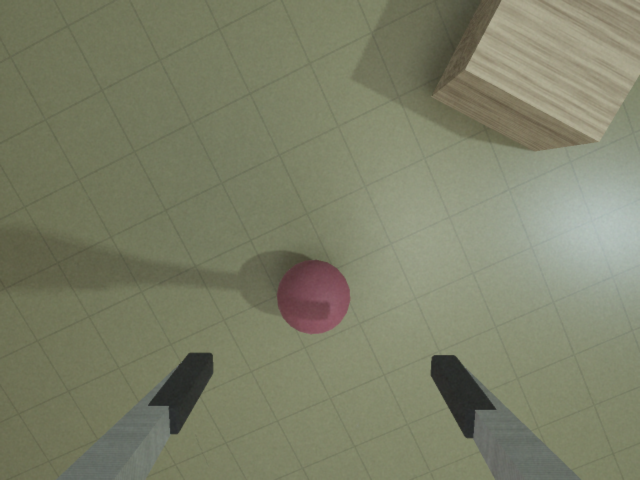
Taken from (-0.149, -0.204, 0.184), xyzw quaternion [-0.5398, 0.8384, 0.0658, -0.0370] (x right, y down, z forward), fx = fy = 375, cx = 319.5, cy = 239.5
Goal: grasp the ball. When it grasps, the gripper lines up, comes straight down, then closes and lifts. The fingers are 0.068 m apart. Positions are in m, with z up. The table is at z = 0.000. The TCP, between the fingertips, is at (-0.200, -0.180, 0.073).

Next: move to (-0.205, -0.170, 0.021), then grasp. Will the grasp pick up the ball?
No.
